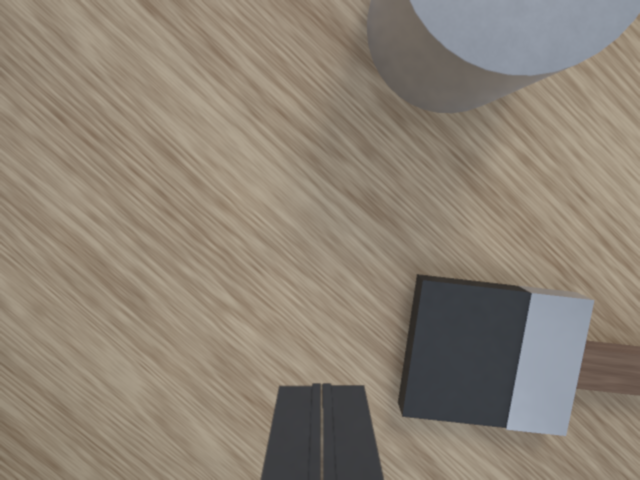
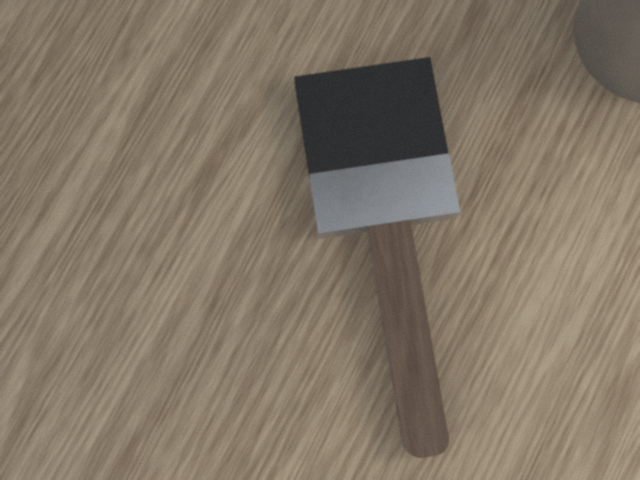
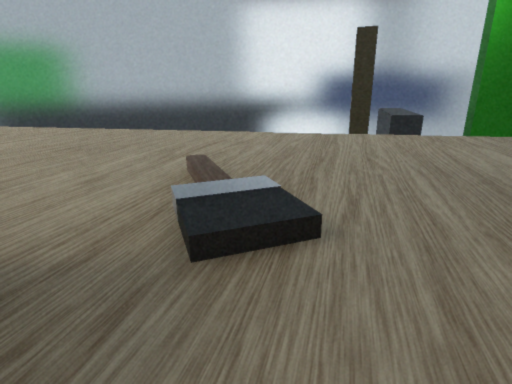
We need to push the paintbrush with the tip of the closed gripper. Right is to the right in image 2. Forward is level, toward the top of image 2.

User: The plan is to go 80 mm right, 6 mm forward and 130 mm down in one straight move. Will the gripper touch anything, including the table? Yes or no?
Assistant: Yes
